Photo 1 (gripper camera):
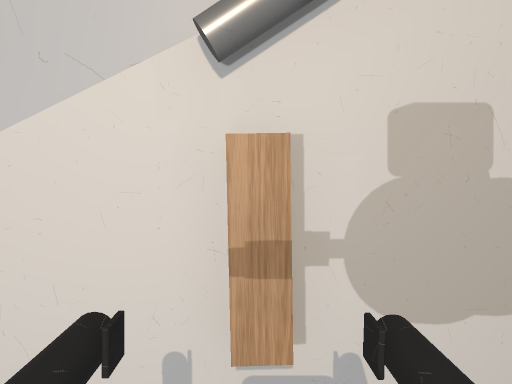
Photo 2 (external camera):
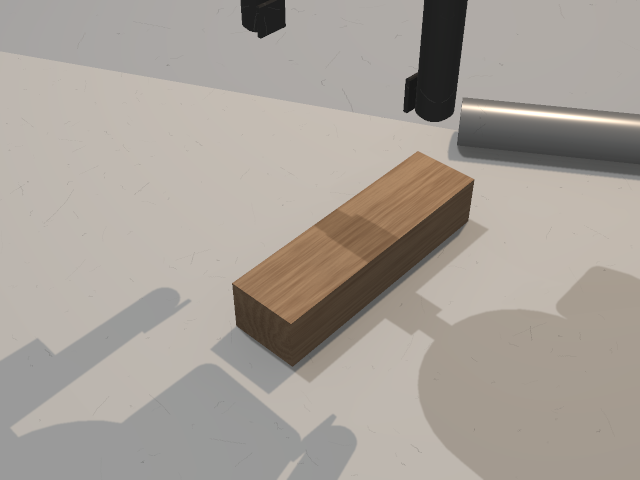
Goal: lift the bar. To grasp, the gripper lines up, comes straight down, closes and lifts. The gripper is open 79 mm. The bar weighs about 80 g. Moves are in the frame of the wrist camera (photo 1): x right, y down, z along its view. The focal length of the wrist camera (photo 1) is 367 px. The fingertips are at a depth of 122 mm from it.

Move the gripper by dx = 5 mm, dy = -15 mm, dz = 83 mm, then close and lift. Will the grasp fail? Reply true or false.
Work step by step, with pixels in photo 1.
Open fingertips: (187, 248) and (329, 250)
Their height above the table: 31 mm
Way in: clear.
Between the pads: nothing. They close 3 mm short of it.
Answer: true
